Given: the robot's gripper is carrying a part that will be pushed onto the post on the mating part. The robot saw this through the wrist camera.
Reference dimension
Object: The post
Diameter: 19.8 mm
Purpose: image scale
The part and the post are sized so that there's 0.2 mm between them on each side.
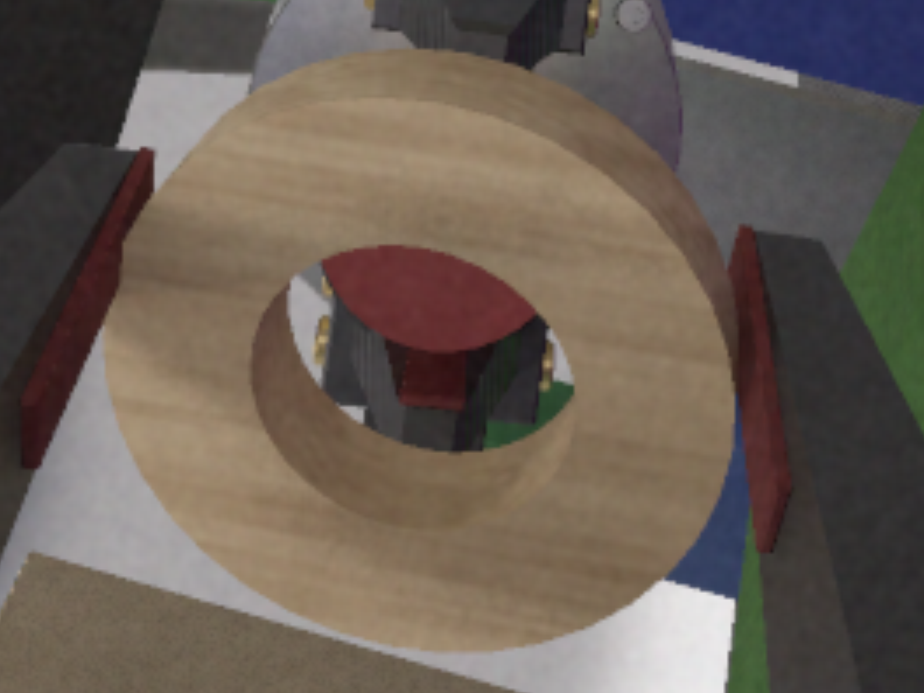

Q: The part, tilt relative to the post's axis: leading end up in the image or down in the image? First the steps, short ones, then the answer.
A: Leading end at [438, 322]
10 mm back along its center line: [397, 425]
If it were straight, that would be at [437, 331]
The difference has a component of 95.7 px down in the image
At about 18.2 px/mm, that's 95.7 / 18.2 = 5.3 mm
Its tail end leans asin(5.3 / 10) = 32° that way, so its leading end points up in the image
Final answer: Up
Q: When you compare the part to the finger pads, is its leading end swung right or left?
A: Right
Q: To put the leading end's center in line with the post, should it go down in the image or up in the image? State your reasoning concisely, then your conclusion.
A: Leading end at [438, 322], post at [449, 212]
Gap along the axis ≈ 12.1 mm
Pushed straight on, it lands at [438, 313]
Its miss has a component of 101.1 px down in the image
Scale that way ≈ 14.03 px/mm
Offset = 101.1 / 14.03 = 7.2 mm
Final answer: Up
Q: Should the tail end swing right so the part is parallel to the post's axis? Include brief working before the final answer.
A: Leading end at [438, 322]
10 mm back along its center line: [397, 425]
If it were straight, that would be at [437, 331]
The difference has a component of 36.9 px left
At about 17.18 px/mm, that's 36.9 / 17.18 = 2.1 mm
Its tail end leans asin(2.1 / 10) = 12° that way, so its leading end points right
Final answer: Yes
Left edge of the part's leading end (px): [152, 285]
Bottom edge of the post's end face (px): [445, 351]
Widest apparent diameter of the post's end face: 273 px
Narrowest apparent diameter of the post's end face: 261 px
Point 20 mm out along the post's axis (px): [450, 205]
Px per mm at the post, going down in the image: 13.8
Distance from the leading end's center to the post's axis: 7.2 mm
